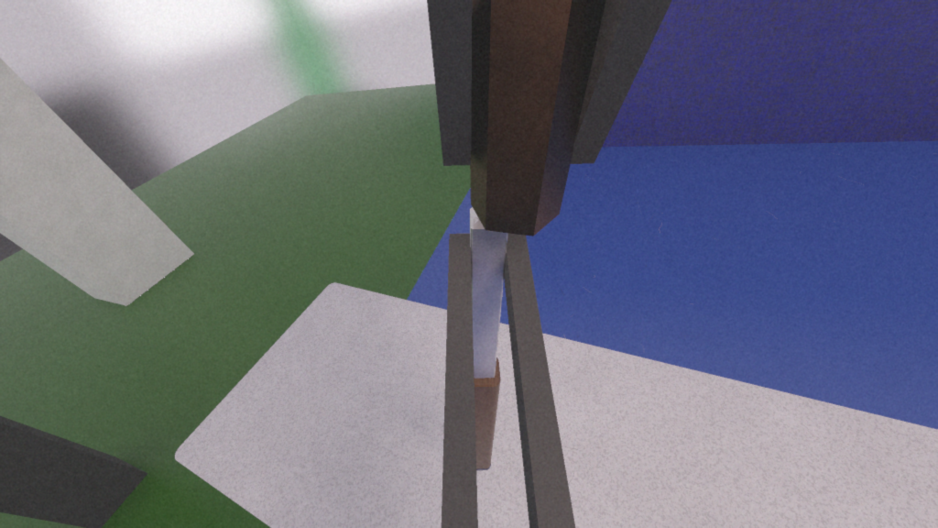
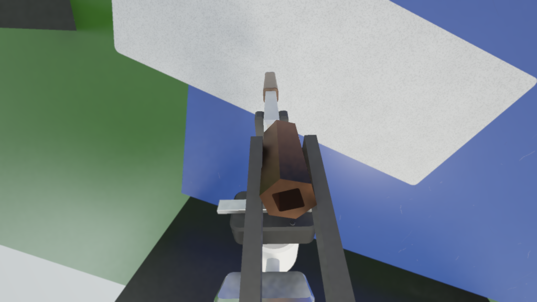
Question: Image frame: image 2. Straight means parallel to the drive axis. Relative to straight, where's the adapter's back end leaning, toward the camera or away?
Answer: It's leaning away from the camera.
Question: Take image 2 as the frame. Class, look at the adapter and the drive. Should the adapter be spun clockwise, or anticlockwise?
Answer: clockwise
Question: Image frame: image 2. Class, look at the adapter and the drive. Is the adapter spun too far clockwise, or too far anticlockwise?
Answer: anticlockwise
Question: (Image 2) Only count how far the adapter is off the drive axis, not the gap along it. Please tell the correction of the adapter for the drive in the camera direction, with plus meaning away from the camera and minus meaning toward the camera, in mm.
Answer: -3.9 mm
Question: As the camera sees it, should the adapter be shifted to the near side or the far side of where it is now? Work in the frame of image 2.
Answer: the near side
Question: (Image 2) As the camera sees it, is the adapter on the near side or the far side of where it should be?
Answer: the far side
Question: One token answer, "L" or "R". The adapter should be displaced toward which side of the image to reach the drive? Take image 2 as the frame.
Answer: L
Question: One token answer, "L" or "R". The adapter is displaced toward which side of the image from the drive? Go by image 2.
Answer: R
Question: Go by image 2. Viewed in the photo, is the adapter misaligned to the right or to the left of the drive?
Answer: Right
